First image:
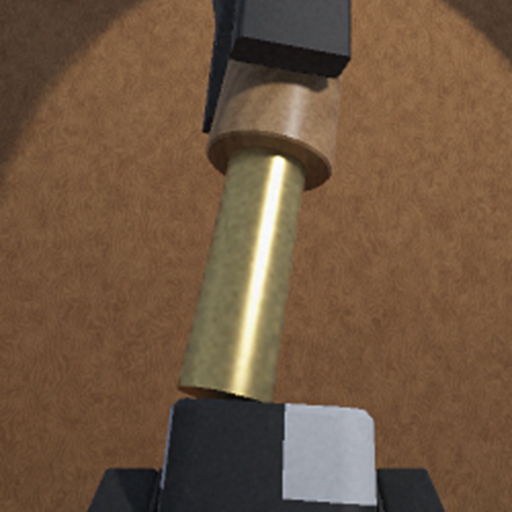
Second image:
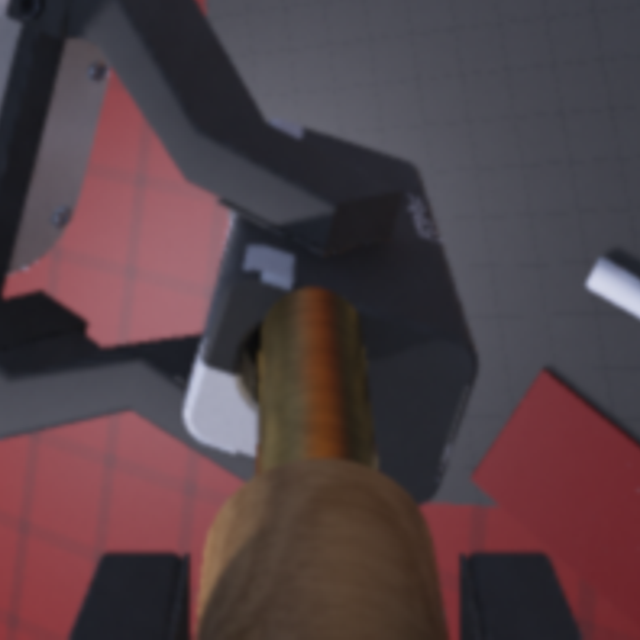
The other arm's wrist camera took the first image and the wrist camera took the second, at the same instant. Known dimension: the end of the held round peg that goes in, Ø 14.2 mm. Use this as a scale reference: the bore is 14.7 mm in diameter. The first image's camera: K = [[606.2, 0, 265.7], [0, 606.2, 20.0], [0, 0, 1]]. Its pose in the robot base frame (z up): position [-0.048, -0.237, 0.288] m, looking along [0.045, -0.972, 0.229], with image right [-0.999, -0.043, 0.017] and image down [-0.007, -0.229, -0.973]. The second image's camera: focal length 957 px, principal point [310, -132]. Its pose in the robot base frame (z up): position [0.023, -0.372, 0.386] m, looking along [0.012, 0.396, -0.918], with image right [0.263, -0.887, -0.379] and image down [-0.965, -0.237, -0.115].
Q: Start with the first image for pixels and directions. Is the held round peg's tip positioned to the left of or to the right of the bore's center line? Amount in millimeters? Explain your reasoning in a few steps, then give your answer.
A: Leading end at [224, 398], bore at [265, 408]
Gap along the axis ≈ 1.0 mm
Pushed straight in, it lands at [223, 406]
Its miss has a component of 41.6 px to the left
Scale that way ≈ 7.02 px/mm
Offset = 41.6 / 7.02 = 5.9 mm
Final answer: 5.9 mm left
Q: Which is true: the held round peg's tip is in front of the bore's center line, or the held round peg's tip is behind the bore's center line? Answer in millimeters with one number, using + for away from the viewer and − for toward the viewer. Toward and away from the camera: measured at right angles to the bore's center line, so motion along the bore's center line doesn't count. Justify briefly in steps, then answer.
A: The first image: leading end at [224, 398], bore at [265, 408]
The second image: leading end at [312, 334], bore at [290, 368]
Let g be the gap along the axis, d the offset away from the first image's camera, and s the offset to the right in the first image
s ≈ -5.9 mm
In the first image it looks 0.9 mm out along the axis: 1.0 g - 0.06 d = 0.9
In the second image it looks 2.8 mm across the axis (right is positive): 0.99 d - 0.14 s = 2.8
Solving: g = 1.0 mm, d = 2.0 mm
Final answer: 2.0
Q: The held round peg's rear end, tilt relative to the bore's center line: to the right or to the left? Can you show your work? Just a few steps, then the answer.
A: Leading end at [224, 398]
50 mm back along its center line: [278, 105]
If it were straight, that would be at [250, 95]
The difference has a component of 29.3 px to the right
At about 5.13 px/mm, that's 29.3 / 5.13 = 5.7 mm
Its rear end leans asin(5.7 / 50) = 7° that way, so its leading end points to the left
Final answer: Right
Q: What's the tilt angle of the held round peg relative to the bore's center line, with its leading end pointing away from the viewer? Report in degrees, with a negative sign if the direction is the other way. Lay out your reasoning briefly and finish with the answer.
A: Leading end at [224, 398]
50 mm back along its center line: [278, 105]
If it were straight, that would be at [250, 95]
The difference has a component of 6.2 px away from the viewer
At about 2.48 px/mm, that's 6.2 / 2.48 = 2.5 mm
Its rear end leans asin(2.5 / 50) = 3° that way, so its leading end points toward the viewer
Final answer: -3
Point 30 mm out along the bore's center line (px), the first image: [275, 200]
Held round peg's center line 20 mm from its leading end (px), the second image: [315, 437]
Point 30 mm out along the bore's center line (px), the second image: [282, 514]
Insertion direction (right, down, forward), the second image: [0.01, -0.01, 1.00]
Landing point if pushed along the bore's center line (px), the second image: [312, 330]
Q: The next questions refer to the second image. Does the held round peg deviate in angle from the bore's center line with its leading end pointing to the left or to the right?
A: Left
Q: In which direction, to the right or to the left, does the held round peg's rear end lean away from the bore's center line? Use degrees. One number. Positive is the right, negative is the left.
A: 2
